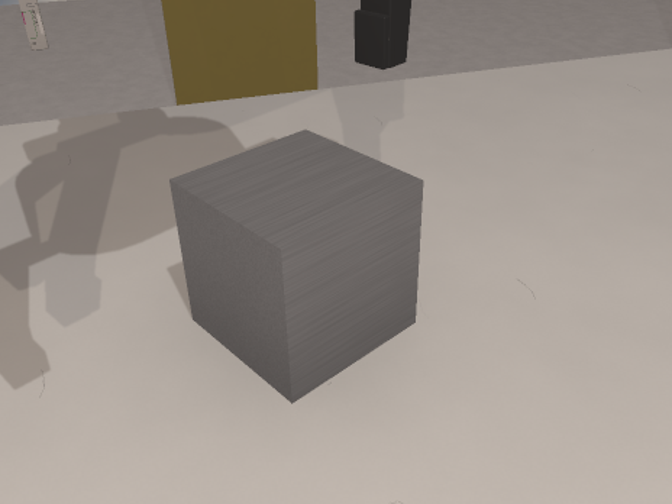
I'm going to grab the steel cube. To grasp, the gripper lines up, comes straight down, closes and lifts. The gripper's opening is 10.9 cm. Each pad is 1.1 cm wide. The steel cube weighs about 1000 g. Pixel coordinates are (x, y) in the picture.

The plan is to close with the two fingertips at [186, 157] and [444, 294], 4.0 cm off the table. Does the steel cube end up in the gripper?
Yes.
